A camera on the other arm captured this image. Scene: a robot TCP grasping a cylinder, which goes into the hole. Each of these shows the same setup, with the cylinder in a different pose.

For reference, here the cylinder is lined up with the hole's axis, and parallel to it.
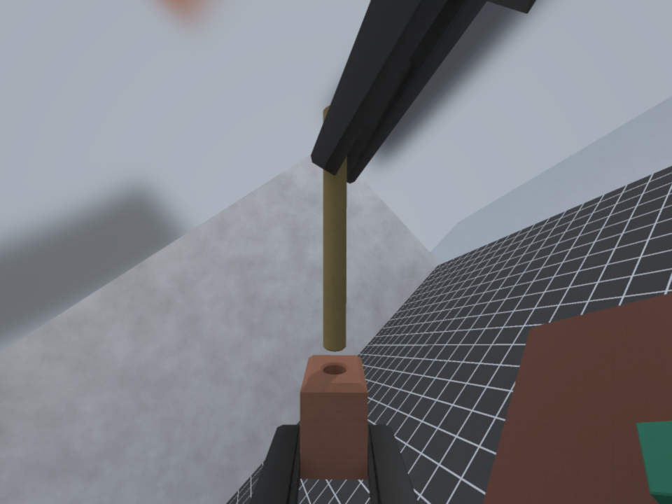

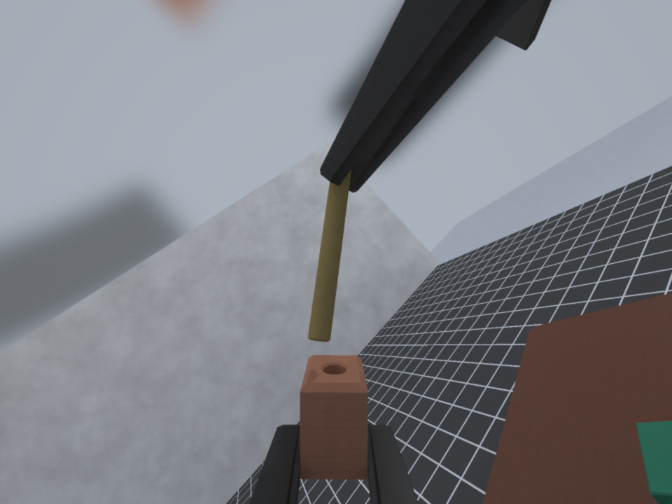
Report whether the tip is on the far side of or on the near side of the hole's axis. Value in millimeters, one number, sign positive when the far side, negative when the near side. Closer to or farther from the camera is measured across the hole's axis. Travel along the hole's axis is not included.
0.6
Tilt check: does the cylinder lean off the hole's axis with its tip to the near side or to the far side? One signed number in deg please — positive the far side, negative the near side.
-15.5
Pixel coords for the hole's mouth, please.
[334, 368]
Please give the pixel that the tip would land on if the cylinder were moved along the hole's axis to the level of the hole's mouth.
[318, 367]
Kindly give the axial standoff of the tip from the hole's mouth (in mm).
7.9 mm

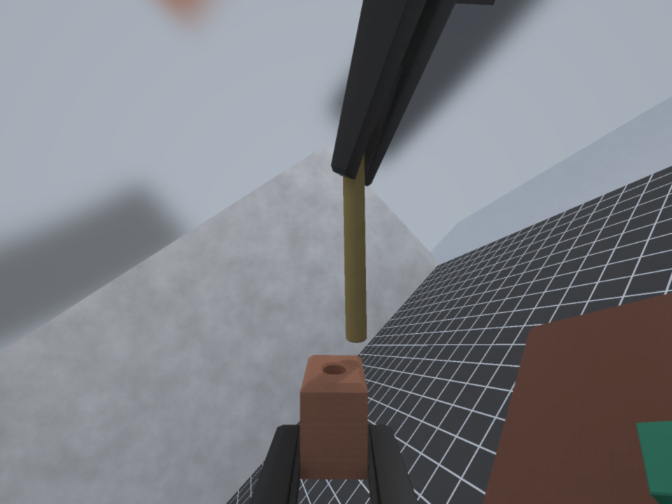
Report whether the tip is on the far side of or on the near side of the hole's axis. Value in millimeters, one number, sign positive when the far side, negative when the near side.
7.0
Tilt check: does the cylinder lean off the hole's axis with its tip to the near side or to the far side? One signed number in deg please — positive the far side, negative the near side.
-0.4
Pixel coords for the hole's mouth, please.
[334, 368]
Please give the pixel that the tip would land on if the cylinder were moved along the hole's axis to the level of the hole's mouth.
[356, 358]
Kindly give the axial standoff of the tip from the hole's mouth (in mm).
5.9 mm

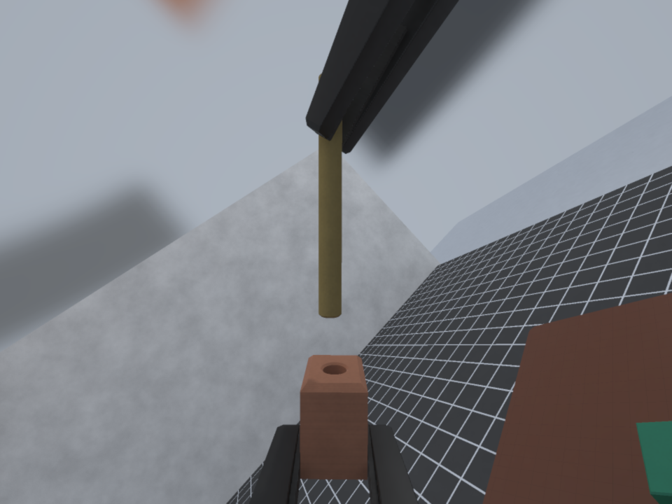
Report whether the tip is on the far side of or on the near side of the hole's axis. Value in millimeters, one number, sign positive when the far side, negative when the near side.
0.5
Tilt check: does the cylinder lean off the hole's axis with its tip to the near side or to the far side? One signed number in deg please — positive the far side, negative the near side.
0.0
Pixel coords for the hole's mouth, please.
[334, 368]
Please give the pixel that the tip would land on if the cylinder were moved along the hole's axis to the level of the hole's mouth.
[330, 367]
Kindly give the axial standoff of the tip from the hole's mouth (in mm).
15.2 mm

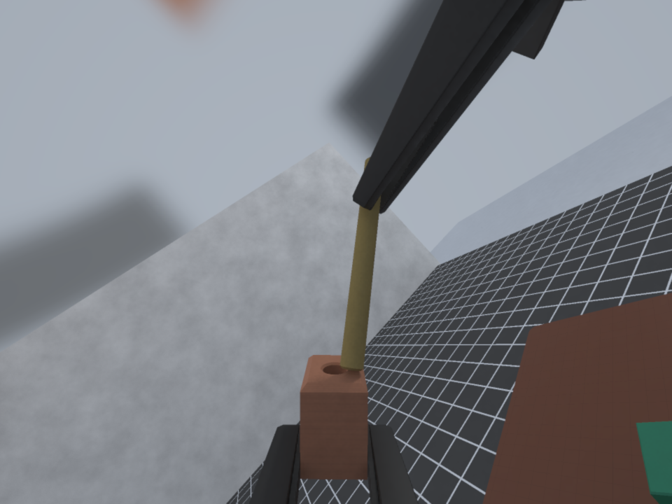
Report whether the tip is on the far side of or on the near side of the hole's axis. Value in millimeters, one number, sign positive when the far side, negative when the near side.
-3.1
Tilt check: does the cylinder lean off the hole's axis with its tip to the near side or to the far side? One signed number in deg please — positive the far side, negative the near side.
-19.5
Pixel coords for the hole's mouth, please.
[334, 368]
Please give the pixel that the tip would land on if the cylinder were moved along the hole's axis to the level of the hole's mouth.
[351, 373]
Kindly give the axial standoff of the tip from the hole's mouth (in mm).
1.1 mm

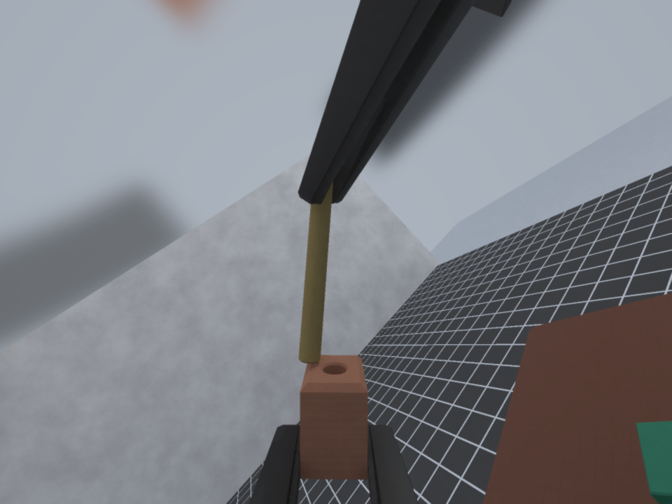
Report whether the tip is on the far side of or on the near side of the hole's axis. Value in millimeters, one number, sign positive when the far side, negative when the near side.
3.8
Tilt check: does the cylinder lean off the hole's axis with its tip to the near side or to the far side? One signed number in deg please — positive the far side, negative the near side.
-8.1
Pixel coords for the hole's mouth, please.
[334, 368]
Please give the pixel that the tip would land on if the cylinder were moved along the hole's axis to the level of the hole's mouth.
[309, 362]
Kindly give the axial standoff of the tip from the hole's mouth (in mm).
0.6 mm
